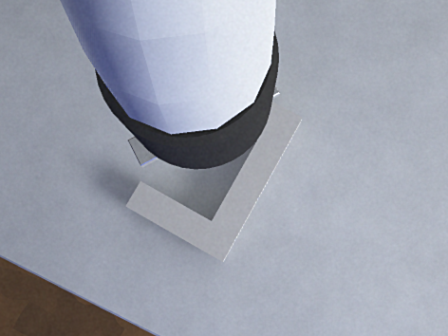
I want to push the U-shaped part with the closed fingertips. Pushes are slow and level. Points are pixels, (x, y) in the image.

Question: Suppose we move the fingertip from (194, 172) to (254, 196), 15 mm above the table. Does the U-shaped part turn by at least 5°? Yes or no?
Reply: Yes

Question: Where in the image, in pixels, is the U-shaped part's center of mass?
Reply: (227, 169)
